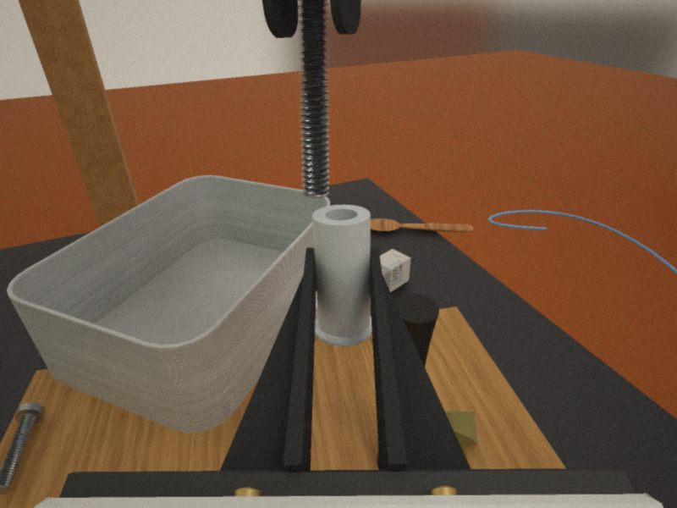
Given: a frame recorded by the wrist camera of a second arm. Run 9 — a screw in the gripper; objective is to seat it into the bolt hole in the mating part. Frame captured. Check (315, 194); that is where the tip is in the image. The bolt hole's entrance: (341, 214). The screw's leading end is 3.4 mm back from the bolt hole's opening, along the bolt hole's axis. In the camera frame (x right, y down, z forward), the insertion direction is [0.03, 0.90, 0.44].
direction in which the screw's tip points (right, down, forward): [-0.01, 0.90, 0.44]

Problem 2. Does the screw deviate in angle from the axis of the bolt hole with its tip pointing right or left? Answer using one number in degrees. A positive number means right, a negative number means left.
-2

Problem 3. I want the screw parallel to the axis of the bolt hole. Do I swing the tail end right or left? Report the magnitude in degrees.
2° left
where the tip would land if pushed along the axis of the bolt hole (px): (316, 205)

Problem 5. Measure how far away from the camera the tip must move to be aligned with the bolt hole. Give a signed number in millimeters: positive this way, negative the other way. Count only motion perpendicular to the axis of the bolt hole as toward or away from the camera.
-8.5

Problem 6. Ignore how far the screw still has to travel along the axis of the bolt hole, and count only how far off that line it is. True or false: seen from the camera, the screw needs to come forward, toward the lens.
True
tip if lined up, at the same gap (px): (340, 202)
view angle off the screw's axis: 72°
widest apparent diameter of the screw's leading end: 26 px
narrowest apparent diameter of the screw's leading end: 8 px
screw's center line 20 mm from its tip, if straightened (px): (311, 123)

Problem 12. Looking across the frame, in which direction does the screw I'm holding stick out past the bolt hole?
To the left.

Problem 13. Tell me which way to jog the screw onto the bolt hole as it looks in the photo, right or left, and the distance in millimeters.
Right, 7.0 millimeters
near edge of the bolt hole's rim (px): (341, 220)
